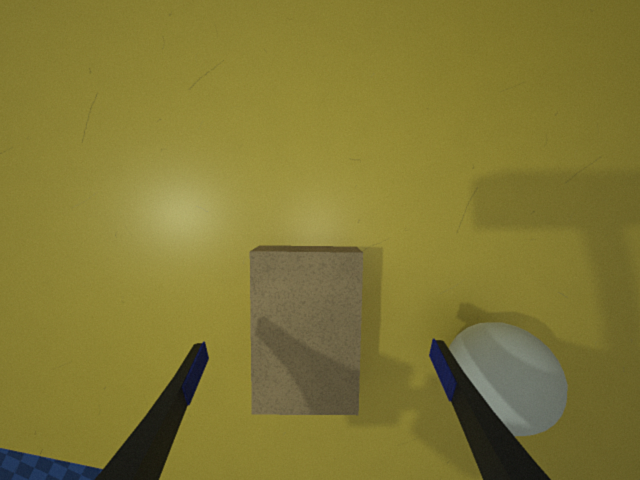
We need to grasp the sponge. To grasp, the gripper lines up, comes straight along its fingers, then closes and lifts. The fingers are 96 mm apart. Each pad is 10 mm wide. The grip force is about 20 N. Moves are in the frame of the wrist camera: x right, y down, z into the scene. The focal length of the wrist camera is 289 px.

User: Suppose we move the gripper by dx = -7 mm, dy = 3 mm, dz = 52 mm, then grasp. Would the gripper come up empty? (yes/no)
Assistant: no

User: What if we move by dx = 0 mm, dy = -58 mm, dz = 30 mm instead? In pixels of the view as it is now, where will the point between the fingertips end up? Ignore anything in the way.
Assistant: (319, 217)

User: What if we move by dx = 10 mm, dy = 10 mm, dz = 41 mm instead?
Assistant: (336, 338)

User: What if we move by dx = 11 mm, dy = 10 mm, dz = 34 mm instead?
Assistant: (339, 344)

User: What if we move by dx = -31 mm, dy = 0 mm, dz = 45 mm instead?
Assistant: (266, 319)
